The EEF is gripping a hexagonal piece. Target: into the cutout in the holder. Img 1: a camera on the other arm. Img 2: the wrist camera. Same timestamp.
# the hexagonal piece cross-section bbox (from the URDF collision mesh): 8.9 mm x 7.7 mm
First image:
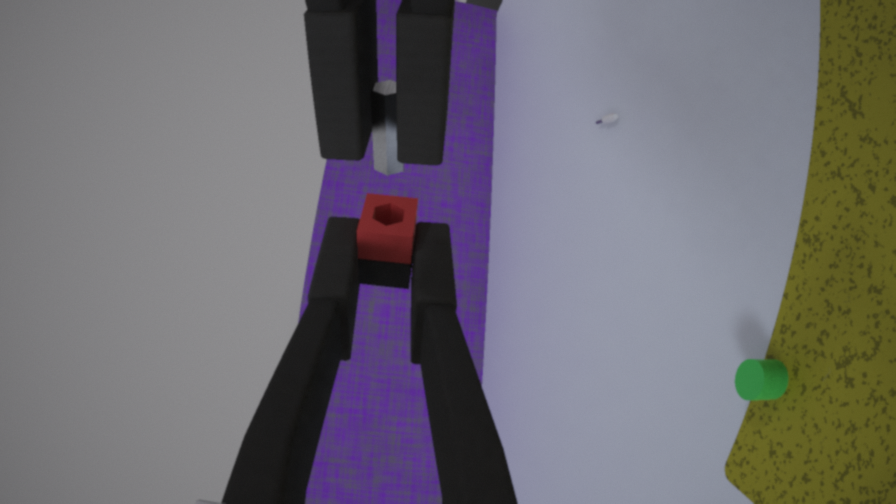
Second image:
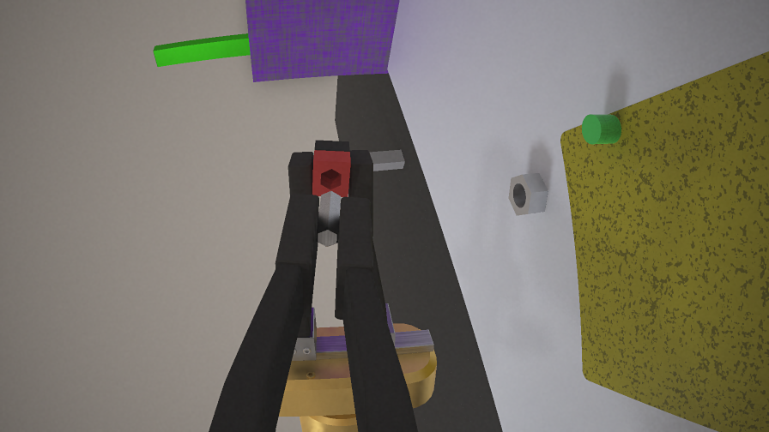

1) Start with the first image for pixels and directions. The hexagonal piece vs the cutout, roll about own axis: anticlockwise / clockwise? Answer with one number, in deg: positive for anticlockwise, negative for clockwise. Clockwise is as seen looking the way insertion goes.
0
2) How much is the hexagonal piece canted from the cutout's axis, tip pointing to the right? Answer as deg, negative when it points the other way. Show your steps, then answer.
Tip at (389, 166)
20 mm back along its center line: (388, 103)
If it were straight, that would be at (392, 102)
The difference has a component of 4.1 px to the left
At about 4.07 px/mm, that's 4.1 / 4.07 = 1.0 mm
Its back end leans asin(1.0 / 20) = 3° that way, so its tip points to the right
Answer: +3
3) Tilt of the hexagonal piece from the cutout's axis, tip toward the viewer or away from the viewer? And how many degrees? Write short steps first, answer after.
If it were straight, the hexagonal piece would be seen about 54° from end-on
It's seen about 51° from end-on
Its back end leans 54 - 51 = 3° toward the viewer, so its tip points away from the viewer
Answer: 3 deg away
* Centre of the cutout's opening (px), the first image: (388, 214)
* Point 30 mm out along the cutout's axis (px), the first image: (391, 126)
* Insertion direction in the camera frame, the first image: [-0.10, 0.69, 0.71]
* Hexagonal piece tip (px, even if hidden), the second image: (330, 199)
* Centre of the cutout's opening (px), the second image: (331, 179)
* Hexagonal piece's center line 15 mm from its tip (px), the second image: (328, 221)
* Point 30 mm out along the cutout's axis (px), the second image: (330, 217)
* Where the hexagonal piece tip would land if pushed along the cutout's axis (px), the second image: (330, 179)
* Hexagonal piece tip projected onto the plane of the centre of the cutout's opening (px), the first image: (388, 213)
